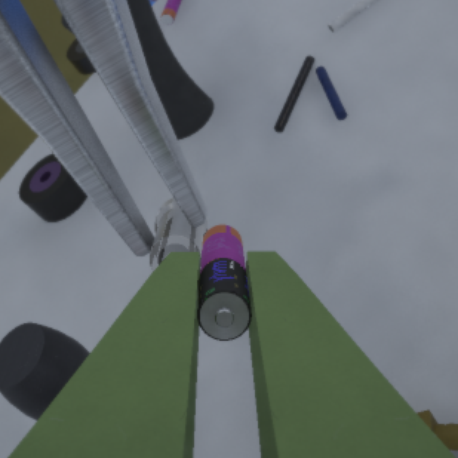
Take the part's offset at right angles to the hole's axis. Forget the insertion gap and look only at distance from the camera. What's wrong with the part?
Too close to the camera.
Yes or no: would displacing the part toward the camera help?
No
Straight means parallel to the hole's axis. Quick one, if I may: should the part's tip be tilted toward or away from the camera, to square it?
Toward
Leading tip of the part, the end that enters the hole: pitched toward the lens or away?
Away
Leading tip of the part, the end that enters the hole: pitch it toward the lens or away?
Toward the lens
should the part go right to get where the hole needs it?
no
